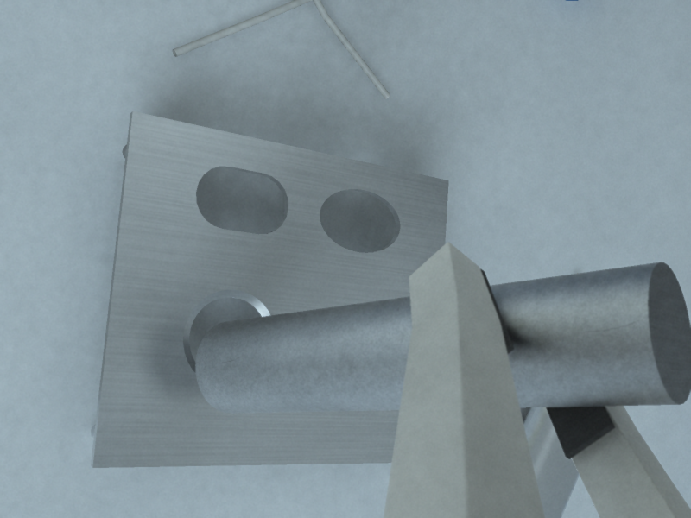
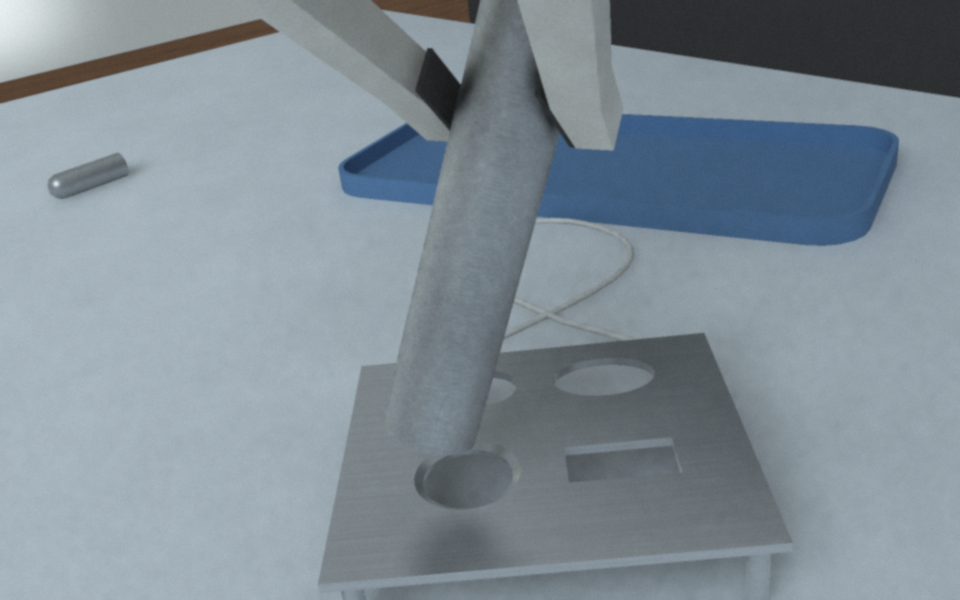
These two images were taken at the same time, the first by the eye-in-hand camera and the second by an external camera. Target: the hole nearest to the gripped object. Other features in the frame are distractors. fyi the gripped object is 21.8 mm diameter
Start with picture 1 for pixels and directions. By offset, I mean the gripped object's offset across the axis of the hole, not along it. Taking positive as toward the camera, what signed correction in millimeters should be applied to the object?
-6.0 mm
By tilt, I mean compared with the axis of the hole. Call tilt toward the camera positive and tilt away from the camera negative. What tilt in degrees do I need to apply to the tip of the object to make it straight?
-20°
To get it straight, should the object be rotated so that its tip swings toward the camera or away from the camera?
Away from the camera
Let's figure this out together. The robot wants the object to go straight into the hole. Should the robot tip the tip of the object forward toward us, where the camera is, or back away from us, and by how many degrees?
Back away from us, 20 degrees.
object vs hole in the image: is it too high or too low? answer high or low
low
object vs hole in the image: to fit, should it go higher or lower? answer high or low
high
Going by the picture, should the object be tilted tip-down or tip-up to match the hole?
tip-up
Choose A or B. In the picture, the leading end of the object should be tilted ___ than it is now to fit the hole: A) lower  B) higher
B
